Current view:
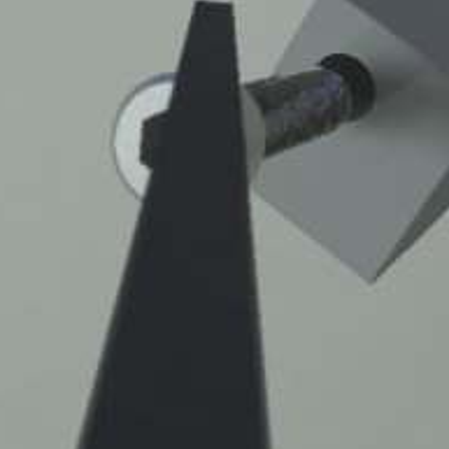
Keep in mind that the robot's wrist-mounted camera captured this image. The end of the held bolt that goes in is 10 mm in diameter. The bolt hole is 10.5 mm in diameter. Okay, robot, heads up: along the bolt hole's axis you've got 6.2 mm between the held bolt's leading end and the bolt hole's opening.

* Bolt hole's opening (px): (342,87)
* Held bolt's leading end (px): (318,101)
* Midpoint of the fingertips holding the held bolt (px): (205,105)
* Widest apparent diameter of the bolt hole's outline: 71 px
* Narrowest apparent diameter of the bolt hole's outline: 62 px
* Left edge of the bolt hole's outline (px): (310,83)
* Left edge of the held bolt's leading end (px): (286,96)
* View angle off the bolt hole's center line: 30°
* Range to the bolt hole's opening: 22.6 cm
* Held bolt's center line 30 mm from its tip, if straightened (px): (217,168)
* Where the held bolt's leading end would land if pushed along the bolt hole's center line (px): (336,89)
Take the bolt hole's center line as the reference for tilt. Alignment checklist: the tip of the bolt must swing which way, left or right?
right
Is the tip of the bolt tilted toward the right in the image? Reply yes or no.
no
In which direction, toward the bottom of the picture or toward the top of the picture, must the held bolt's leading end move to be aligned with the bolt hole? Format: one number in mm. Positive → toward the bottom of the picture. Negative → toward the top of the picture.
-0.3
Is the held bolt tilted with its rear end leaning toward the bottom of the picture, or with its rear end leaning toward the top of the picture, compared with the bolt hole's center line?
Up
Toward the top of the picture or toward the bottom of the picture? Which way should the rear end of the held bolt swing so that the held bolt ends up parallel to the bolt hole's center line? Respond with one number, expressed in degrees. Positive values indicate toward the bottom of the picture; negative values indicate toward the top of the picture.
13
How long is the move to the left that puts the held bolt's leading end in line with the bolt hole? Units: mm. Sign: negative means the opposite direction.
-1.0
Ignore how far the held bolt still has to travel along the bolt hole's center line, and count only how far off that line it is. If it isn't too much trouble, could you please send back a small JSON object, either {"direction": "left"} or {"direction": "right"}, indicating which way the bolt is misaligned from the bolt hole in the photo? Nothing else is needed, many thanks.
{"direction": "left"}
